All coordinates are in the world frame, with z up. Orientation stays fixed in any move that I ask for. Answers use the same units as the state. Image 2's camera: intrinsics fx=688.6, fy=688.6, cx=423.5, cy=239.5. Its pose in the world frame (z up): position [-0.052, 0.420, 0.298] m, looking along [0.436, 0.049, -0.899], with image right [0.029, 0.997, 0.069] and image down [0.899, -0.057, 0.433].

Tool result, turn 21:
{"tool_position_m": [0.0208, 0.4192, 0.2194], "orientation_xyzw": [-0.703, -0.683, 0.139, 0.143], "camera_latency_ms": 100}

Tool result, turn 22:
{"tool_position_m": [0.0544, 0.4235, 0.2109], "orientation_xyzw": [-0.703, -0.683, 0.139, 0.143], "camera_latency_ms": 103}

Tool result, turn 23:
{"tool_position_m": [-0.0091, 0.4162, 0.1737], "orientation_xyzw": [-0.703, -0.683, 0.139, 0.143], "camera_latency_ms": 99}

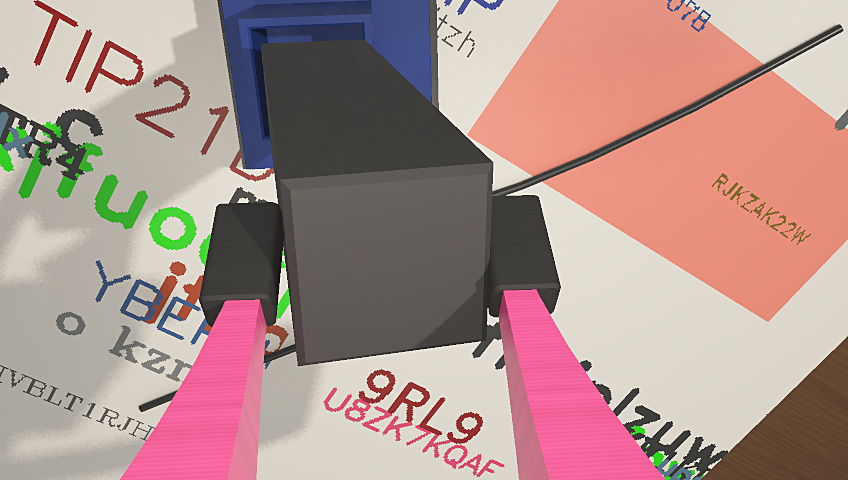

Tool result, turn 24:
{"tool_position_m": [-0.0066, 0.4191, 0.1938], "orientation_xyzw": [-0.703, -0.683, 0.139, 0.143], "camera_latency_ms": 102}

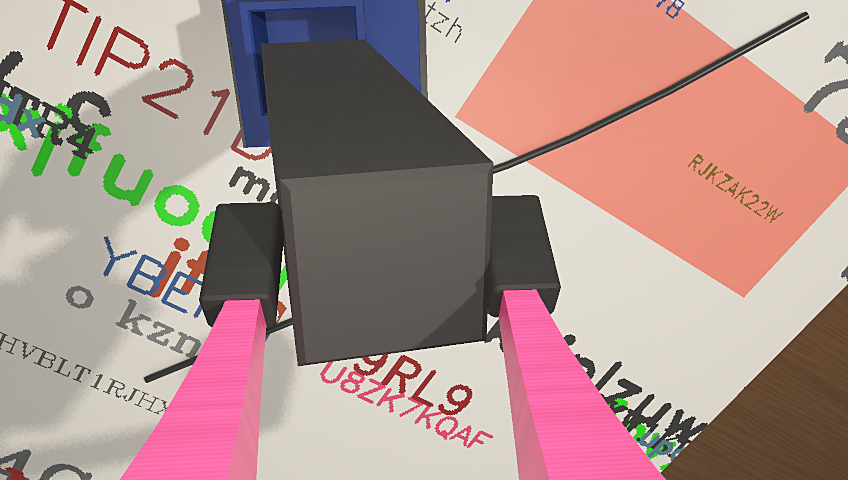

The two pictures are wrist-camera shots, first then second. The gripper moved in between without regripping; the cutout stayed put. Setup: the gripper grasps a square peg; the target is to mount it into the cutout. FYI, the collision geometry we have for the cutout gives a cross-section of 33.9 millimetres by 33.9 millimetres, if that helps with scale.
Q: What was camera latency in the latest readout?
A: 102 ms

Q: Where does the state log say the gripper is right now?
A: [-0.0066, 0.4191, 0.1938]

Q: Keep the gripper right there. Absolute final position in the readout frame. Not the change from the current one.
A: [-0.0066, 0.4191, 0.1938]

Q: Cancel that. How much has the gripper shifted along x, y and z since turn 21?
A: [-0.0274, -0.0001, -0.0256]
